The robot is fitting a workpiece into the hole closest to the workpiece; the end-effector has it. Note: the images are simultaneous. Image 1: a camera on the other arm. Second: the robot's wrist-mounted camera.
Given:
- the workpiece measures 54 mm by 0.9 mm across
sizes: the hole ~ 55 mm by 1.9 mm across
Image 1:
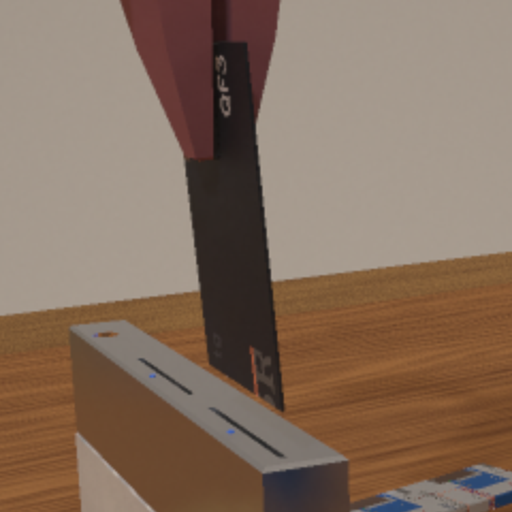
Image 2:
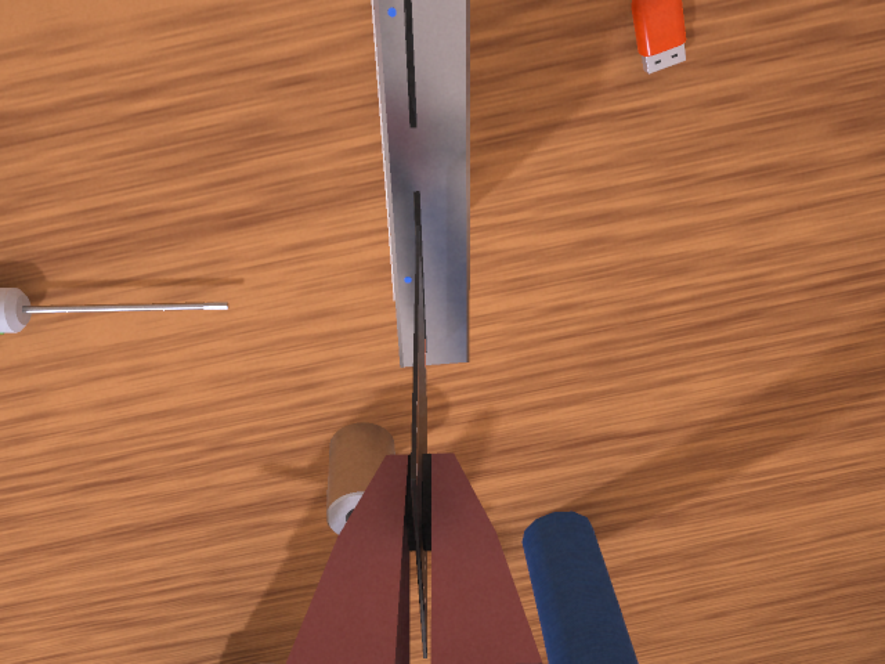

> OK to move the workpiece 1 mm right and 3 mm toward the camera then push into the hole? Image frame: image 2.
No. Swing the workpiece's rear end 4.5 deg right, pivoting on its tip. Then make that move, and guide it straight in.
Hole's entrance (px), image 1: (244, 430)
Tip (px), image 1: (244, 386)
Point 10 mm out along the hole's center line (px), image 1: (242, 393)
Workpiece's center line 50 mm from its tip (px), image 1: (222, 193)
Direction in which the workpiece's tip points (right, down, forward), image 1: [0.09, 0.95, 0.31]
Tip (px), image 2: (422, 311)
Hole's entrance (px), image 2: (420, 278)
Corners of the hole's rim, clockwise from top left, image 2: (413, 193), (420, 192), (426, 351), (421, 352)
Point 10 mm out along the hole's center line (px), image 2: (423, 296)
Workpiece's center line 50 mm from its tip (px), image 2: (421, 438)
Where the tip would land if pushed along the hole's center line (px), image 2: (418, 287)
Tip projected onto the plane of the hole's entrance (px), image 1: (246, 433)
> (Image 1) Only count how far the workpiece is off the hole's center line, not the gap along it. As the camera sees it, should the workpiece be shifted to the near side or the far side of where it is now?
the far side
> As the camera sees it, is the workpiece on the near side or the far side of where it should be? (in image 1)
the near side
